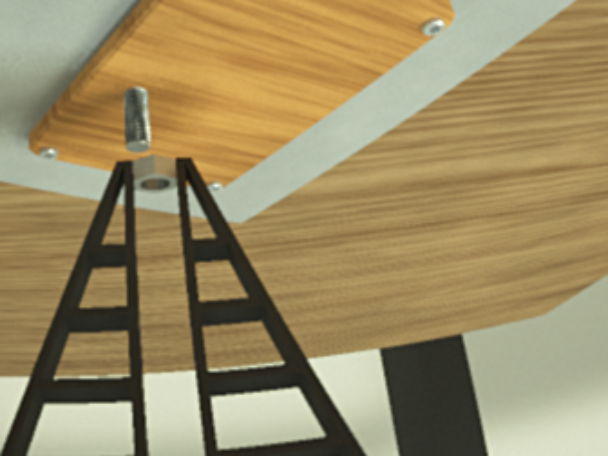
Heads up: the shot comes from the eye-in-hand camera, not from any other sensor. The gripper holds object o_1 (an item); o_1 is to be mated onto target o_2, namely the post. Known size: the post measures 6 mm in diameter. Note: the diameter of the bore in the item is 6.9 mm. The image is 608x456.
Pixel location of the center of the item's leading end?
[154, 164]
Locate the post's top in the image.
[138, 147]
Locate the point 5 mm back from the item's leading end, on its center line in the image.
[155, 183]
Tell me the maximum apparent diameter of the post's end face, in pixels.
25
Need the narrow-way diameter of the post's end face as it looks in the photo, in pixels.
11
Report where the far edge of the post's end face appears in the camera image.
[138, 153]
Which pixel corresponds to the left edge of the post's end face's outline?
[125, 148]
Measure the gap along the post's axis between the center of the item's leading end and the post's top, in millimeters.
3
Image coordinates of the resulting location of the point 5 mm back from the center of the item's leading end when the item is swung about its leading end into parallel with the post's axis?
[155, 183]
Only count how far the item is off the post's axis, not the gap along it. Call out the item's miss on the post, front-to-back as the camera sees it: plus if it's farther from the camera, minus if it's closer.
+2 mm
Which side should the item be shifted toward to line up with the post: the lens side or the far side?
the lens side
